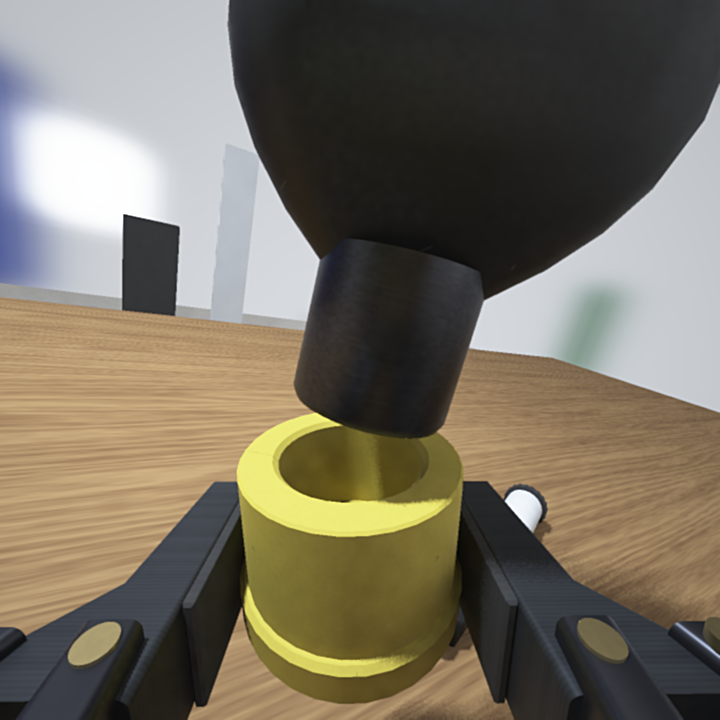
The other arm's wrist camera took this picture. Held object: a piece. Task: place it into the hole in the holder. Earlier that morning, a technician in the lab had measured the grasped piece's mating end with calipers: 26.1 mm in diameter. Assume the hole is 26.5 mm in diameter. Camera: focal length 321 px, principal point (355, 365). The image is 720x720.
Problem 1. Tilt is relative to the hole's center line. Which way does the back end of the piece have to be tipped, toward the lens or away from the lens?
Toward the lens

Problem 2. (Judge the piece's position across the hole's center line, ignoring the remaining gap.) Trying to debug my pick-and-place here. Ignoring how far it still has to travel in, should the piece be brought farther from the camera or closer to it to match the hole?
Farther

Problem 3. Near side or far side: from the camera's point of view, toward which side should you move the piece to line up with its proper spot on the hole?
Far side

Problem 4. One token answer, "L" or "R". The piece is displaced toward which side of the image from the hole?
R

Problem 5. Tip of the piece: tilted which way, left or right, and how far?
14° to the left
